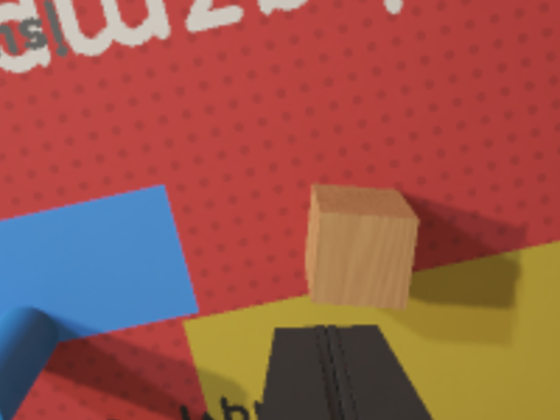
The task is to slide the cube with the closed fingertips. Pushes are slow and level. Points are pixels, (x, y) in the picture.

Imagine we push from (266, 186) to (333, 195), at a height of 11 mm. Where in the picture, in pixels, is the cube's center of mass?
(356, 243)

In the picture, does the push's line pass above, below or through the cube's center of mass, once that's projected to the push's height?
Above it

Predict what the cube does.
It slides, and turns clockwise by about 35° (seen from above).
